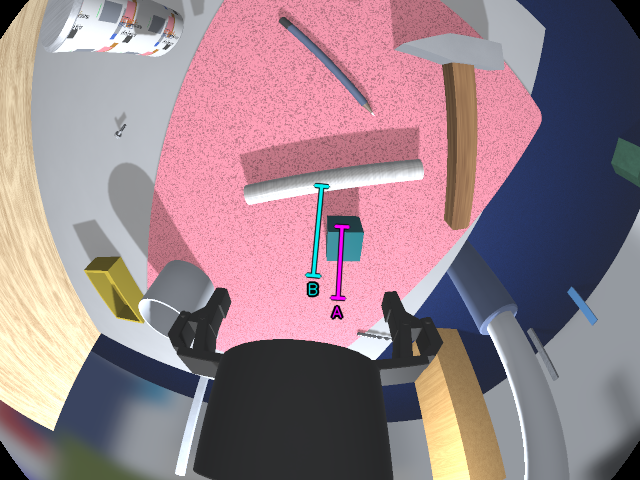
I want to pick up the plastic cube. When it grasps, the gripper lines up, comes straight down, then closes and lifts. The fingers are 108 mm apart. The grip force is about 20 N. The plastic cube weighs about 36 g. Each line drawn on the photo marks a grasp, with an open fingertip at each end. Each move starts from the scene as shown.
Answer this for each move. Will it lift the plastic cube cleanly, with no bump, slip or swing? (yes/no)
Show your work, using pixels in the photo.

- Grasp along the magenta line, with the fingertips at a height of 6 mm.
Open fingertips: [342, 226] and [338, 298]
Way in: a finger hits the plastic cube at [337, 240].
Answer: no

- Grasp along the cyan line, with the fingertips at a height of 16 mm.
Open fingertips: [313, 275] and [321, 186]
Way in: a finger hits the plastic rod at [314, 185].
Answer: no
